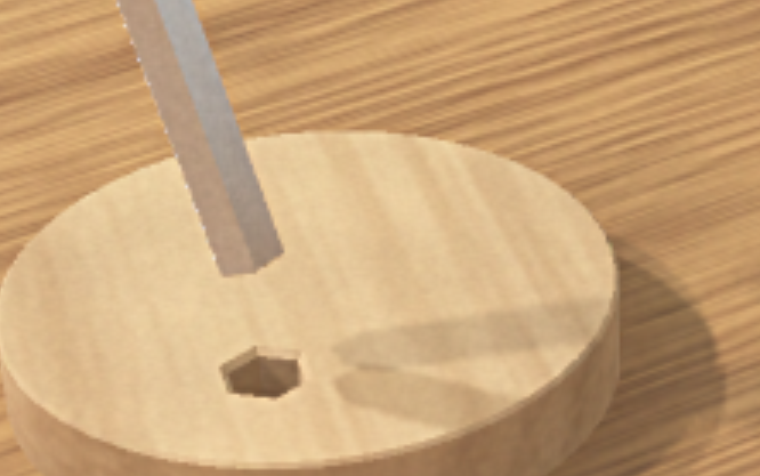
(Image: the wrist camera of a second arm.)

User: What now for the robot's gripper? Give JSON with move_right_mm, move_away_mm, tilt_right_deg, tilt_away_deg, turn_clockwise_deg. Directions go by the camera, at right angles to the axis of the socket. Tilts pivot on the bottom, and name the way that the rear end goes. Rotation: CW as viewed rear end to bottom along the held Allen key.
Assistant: {"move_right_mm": 0.4, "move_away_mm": -3.1, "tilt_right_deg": 14, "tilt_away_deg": -9, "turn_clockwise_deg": 0}

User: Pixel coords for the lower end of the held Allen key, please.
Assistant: x=251, y=261

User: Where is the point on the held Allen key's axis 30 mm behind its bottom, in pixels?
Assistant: x=156, y=7

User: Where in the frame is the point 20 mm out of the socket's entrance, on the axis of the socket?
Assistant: x=249, y=213

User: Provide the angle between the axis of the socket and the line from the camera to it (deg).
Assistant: 56°

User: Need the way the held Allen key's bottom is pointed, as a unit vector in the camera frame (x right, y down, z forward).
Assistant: [0.32, 0.86, 0.41]

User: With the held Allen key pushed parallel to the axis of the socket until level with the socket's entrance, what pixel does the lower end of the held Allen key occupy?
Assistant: x=261, y=356

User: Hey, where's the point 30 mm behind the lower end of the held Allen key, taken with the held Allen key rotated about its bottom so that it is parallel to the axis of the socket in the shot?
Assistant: x=225, y=10
